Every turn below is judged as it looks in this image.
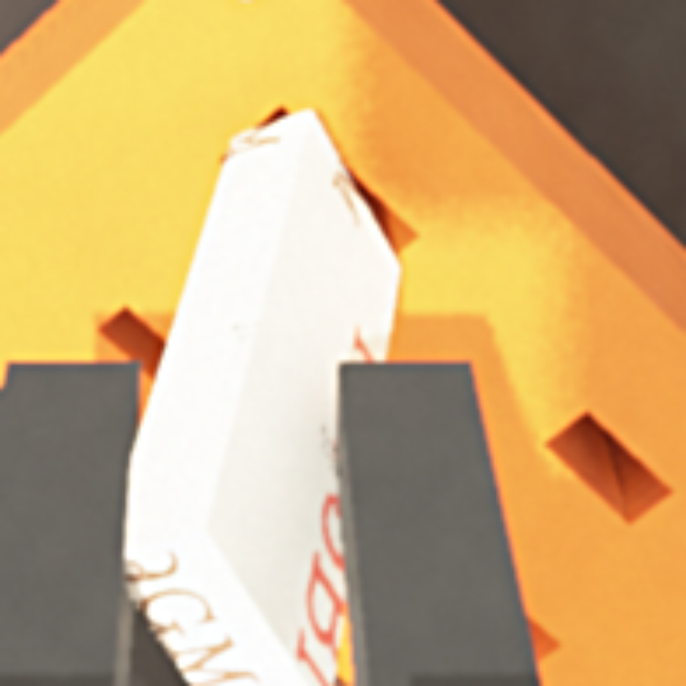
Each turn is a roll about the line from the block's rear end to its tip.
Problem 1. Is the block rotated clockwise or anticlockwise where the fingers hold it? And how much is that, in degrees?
28° anticlockwise
